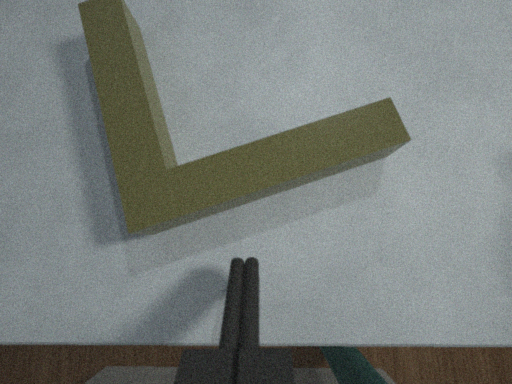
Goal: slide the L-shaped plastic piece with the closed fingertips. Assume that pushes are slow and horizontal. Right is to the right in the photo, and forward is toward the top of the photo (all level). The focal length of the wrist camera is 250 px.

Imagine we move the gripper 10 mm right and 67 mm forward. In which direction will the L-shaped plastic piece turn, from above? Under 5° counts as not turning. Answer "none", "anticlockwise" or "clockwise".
anticlockwise

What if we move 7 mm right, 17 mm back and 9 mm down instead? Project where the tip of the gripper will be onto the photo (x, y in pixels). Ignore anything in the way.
(258, 299)
